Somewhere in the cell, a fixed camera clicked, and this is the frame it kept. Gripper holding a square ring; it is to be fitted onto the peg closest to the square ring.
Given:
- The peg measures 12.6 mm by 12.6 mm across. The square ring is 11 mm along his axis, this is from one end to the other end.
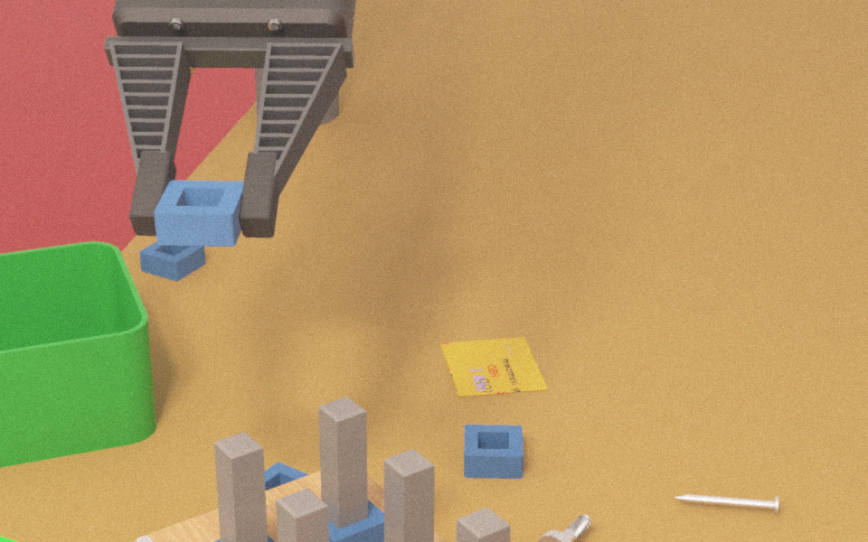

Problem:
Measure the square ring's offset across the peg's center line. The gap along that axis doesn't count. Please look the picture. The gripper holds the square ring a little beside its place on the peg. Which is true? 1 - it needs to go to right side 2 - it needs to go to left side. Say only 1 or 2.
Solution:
1

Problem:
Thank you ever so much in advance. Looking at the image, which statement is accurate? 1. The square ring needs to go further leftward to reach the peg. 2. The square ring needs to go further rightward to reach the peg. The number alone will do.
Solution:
2

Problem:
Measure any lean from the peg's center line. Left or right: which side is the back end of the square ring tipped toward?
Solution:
Left

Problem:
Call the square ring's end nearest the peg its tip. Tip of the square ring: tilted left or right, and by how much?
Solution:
Right by 2°

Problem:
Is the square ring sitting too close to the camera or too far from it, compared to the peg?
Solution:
Too close
